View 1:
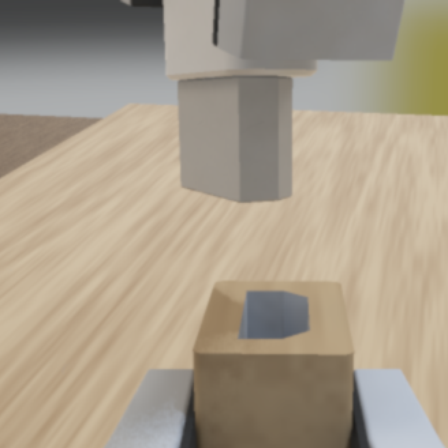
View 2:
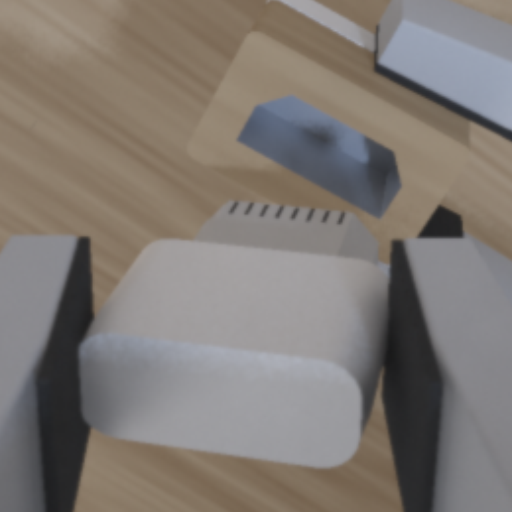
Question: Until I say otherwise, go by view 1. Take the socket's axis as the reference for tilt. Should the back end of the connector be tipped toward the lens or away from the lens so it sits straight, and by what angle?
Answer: Toward the lens, 4°

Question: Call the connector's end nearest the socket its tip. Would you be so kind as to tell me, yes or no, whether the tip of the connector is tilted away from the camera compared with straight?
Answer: No

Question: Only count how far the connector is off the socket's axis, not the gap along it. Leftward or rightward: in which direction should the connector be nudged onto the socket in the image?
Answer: Rightward

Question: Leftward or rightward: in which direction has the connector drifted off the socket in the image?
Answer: Leftward
